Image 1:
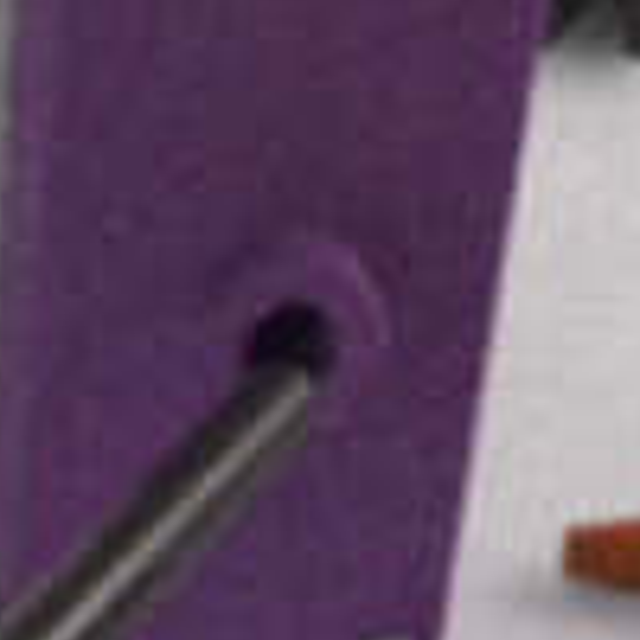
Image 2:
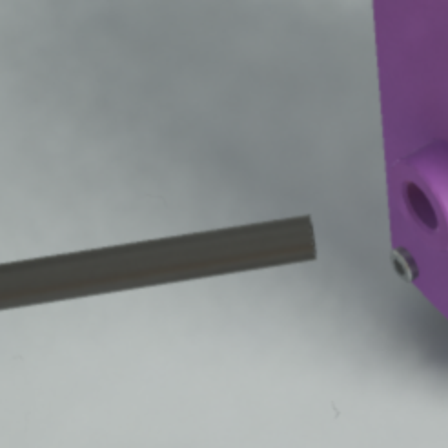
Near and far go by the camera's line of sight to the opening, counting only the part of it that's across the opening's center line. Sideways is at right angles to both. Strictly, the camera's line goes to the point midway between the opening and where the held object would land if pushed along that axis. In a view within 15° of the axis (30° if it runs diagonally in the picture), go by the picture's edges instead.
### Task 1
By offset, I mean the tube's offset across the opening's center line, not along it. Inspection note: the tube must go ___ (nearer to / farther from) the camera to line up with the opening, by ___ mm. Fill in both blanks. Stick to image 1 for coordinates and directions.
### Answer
Farther from, 3.1 mm
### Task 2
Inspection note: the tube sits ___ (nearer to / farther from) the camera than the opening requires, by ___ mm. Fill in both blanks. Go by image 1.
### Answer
Nearer to, 3.1 mm
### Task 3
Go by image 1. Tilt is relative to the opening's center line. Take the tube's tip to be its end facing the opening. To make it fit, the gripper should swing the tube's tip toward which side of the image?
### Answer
Left
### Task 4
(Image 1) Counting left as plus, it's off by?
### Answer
2.7 mm
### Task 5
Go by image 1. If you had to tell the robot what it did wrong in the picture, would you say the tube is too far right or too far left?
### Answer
I'd say it's too far left.
